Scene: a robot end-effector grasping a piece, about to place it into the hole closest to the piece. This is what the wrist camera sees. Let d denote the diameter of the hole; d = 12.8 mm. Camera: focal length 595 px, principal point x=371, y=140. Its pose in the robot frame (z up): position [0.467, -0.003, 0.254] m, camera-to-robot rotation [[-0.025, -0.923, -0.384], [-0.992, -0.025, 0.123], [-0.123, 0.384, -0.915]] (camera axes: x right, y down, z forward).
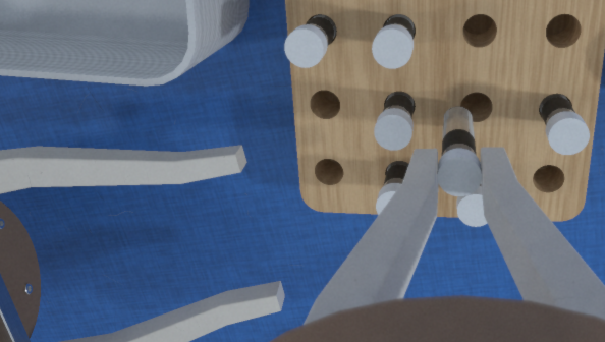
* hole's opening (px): x=476, y=107
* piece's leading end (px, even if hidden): x=457, y=119
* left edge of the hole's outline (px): x=460, y=108
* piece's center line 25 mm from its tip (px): x=458, y=143
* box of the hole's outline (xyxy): [460, 92, 492, 122]
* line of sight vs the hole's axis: 20°
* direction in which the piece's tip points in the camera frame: [0.12, -0.38, 0.92]
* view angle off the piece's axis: 20°
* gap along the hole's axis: 5.6 mm
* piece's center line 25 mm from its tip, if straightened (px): x=458, y=143
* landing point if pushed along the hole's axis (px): x=457, y=114

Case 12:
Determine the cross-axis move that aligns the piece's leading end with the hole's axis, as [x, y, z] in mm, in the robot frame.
[3.2, -7.3, 0.0]

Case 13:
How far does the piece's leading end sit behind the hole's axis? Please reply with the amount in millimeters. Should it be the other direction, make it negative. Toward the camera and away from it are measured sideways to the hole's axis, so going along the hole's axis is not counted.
2.4

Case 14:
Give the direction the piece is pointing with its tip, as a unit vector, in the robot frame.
[0.00, 0.00, -1.00]

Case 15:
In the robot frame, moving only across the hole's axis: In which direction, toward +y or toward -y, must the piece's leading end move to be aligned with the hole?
-y

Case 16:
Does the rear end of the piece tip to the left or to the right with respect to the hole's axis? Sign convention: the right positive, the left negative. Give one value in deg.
0
